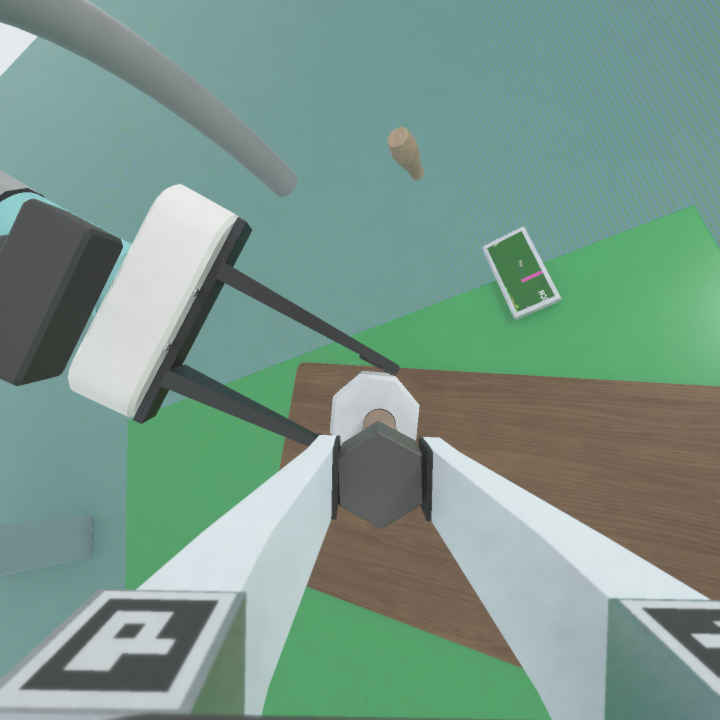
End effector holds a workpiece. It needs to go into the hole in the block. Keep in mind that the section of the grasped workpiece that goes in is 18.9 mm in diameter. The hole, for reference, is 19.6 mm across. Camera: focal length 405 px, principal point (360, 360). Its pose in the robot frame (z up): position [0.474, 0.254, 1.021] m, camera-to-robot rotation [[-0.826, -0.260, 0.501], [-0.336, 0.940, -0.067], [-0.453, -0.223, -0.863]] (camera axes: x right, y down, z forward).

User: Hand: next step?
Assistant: It's lined up and straight, so slide it straight in.
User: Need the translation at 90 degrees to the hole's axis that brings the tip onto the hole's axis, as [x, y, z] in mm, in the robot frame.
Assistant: [-0.1, 0.0, -0.1]
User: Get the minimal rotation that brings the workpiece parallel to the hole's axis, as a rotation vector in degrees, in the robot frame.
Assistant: [0, 0, 0]
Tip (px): (379, 425)
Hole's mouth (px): (379, 425)
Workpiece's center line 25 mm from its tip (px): (379, 434)
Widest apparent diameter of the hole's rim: 33 px
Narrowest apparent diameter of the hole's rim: 33 px
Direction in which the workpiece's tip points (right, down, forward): [0.04, -0.02, 1.00]
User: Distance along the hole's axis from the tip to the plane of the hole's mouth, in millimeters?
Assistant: Hard to tell when looking along the axis: about 0 to 14 mm. A look from the side would settle it.
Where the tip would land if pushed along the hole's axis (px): (379, 425)
